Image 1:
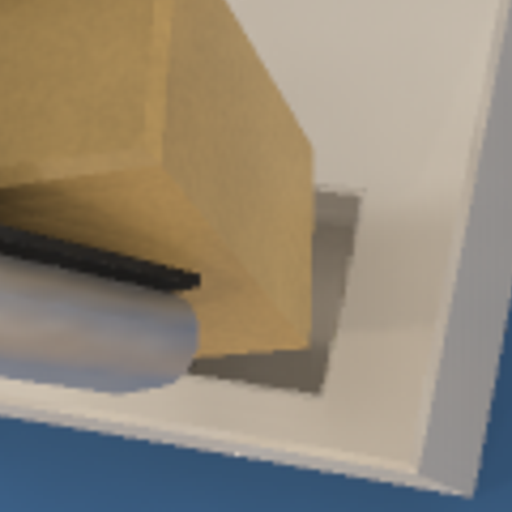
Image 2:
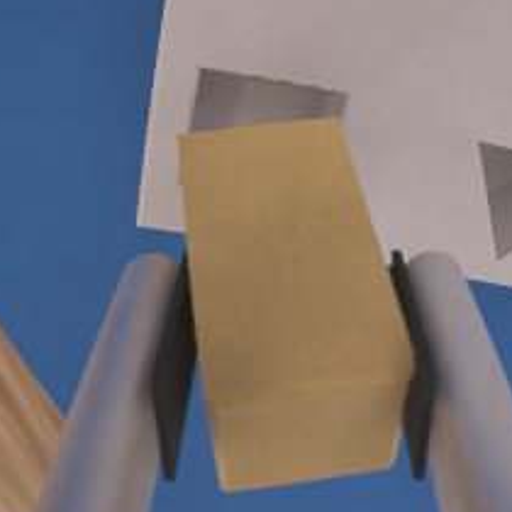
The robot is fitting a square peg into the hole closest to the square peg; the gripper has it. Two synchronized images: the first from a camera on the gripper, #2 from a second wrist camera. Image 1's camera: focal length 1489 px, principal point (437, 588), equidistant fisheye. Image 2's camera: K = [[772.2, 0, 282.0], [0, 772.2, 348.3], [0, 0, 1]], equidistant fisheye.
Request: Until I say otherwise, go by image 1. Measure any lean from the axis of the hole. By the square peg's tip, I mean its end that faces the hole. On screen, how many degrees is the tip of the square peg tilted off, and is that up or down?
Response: 8.9°, down

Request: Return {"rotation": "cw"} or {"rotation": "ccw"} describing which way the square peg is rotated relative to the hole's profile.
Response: {"rotation": "ccw"}

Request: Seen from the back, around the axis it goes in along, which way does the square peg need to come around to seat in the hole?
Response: Clockwise

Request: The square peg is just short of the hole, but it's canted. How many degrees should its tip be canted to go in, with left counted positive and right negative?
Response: -1.6°

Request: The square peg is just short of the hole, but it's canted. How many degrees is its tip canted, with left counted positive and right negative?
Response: +1.6°
